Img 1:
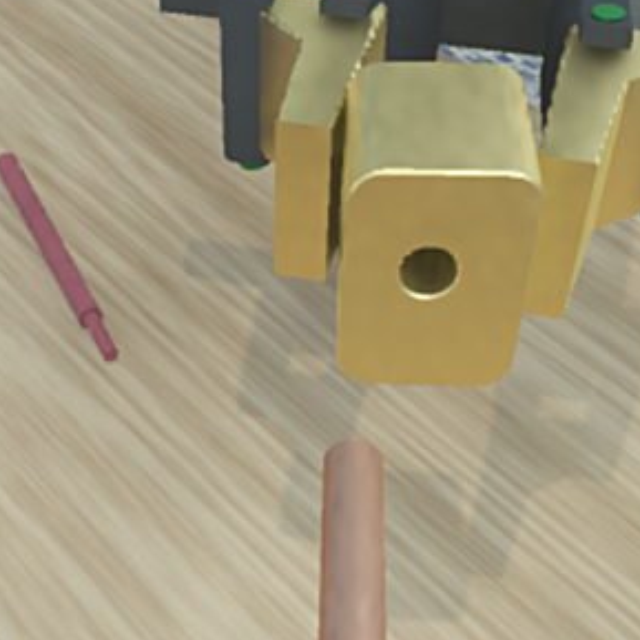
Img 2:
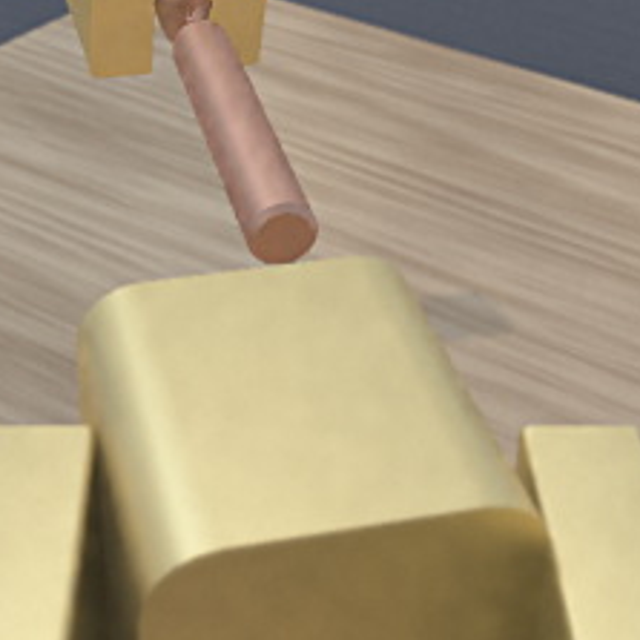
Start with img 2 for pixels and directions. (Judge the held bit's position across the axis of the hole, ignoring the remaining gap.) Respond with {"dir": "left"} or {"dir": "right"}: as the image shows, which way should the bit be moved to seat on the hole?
{"dir": "left"}

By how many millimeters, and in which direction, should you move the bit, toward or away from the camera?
6.3 mm toward the camera

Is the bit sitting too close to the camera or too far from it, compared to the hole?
Too far

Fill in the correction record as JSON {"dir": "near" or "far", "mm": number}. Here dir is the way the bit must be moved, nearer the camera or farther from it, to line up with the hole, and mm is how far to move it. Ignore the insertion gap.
{"dir": "near", "mm": 6.3}
